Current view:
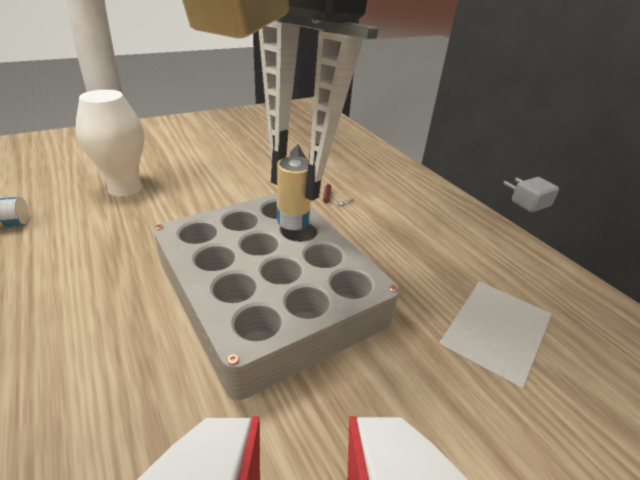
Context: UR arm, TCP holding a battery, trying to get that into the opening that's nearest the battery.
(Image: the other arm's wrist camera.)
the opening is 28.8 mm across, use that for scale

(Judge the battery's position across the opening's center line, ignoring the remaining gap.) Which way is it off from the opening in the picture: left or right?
Left
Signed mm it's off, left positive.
5.0 mm
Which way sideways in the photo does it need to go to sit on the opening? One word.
right
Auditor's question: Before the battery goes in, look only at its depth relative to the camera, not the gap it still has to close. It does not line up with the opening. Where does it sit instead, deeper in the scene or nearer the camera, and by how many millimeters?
Deeper in the scene, 4.3 mm
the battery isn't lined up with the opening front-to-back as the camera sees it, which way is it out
back, away from the camera
